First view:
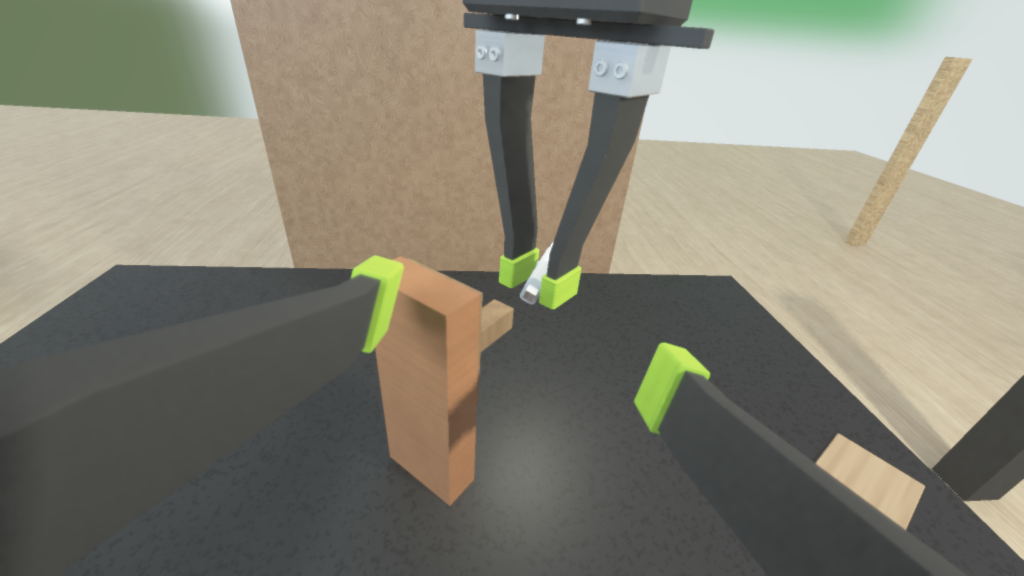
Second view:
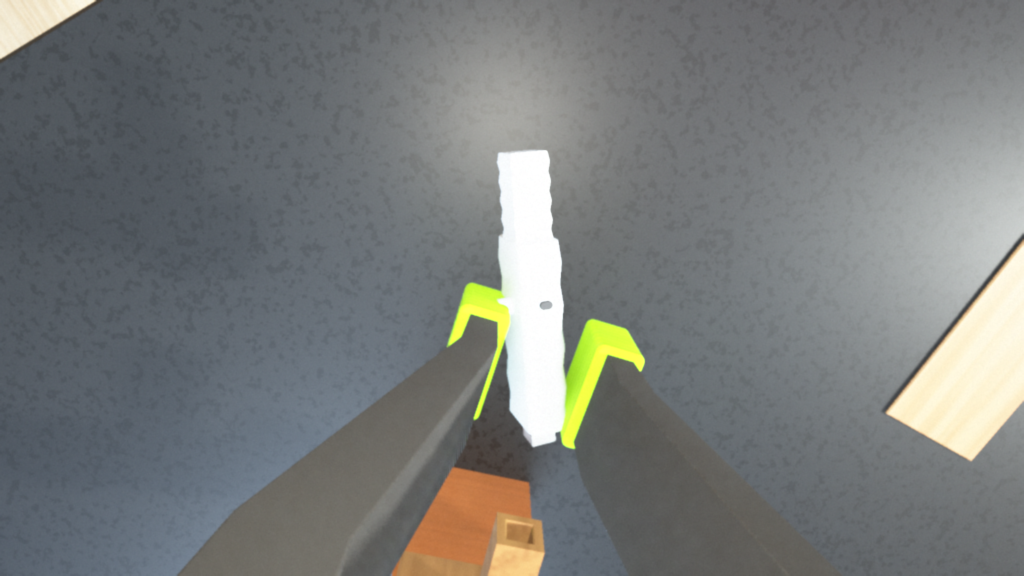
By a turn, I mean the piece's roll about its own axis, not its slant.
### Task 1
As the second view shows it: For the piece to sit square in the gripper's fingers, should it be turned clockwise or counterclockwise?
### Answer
clockwise
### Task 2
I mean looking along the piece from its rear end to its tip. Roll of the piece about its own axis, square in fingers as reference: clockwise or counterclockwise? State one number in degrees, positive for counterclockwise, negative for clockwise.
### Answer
+20
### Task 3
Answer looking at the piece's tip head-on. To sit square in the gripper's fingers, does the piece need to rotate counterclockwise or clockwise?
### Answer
counterclockwise
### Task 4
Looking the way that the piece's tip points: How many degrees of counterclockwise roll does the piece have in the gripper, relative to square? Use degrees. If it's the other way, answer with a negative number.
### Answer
+20
